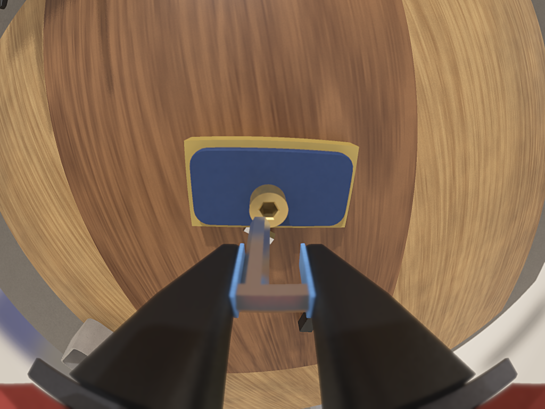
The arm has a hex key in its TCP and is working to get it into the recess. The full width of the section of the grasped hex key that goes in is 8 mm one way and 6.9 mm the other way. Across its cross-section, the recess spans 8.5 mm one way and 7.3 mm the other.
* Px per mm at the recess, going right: 2.3
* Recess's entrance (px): (268, 210)
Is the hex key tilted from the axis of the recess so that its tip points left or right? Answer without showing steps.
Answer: Right
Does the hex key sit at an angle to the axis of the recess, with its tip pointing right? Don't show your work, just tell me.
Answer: Yes
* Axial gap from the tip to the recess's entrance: 9.1 mm
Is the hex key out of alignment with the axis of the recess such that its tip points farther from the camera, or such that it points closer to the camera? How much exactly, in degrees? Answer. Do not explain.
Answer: Farther, 0.3°
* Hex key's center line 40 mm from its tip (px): (253, 299)
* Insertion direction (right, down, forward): [-0.06, -0.42, 0.91]
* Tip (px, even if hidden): (260, 223)
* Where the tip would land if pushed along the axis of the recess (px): (260, 213)
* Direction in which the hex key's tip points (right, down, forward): [0.00, -0.42, 0.91]
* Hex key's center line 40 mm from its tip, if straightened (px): (262, 299)
